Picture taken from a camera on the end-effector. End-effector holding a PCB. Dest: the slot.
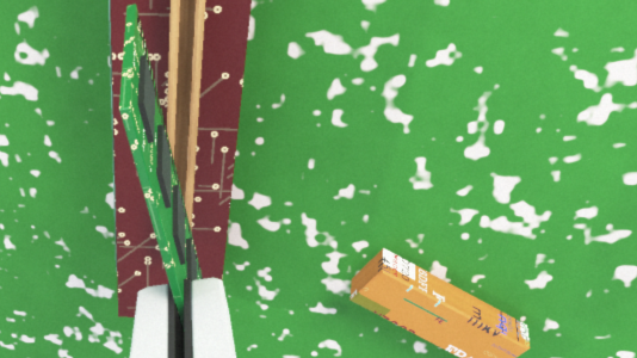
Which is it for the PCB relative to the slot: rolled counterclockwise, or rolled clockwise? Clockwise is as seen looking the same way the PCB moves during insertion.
Counterclockwise

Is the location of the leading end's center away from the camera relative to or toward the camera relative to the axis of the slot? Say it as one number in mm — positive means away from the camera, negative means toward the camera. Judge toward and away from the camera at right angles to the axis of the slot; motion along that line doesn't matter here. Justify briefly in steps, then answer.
Leading end at (181, 206), slot at (183, 95)
Gap along the axis ≈ 30.7 mm
Pushed straight in, it lands at (182, 124)
Its miss has a component of 28.8 px away from the camera
Scale that way ≈ 3.71 px/mm
Offset = 28.8 / 3.71 = 7.8 mm
So: 7.8

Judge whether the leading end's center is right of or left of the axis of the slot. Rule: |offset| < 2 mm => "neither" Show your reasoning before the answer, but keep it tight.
Leading end at (181, 206), slot at (183, 95)
Gap along the axis ≈ 30.7 mm
Pushed straight in, it lands at (182, 124)
Its miss has a component of 1.5 px left
Scale that way ≈ 4.27 px/mm
Offset = 1.5 / 4.27 = 0.4 mm
So: neither

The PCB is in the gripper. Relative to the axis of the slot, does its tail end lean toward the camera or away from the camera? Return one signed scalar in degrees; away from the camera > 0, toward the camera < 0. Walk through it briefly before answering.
Leading end at (181, 206)
30 mm back along its center line: (182, 310)
If it were straight, that would be at (180, 308)
The difference has a component of 2.0 px away from the camera
At about 3.69 px/mm, that's 2.0 / 3.69 = 0.5 mm
Its tail end leans asin(0.5 / 30) = 1° that way, so its leading end points toward the camera
So: 1
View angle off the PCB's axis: 40°
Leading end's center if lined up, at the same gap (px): (183, 176)
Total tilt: 1°
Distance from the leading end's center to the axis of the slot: 7.8 mm
